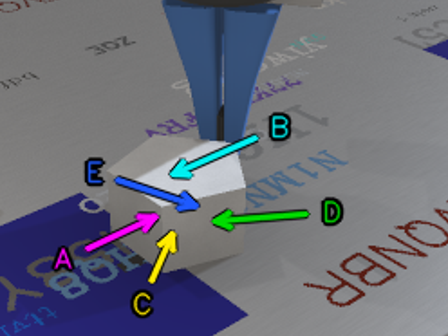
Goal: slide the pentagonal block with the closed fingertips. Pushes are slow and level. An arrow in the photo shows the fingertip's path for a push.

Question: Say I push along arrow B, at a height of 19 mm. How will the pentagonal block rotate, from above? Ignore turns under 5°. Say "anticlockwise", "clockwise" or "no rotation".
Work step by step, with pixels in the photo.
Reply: The push goes from (255, 137) to (173, 174).
In the photo, it goes mostly left.
The center of mass is at (181, 199).
The push's line passes above the center of mass.
Pushing left, above the center of mass, turns it counterclockwise.
Answer: anticlockwise
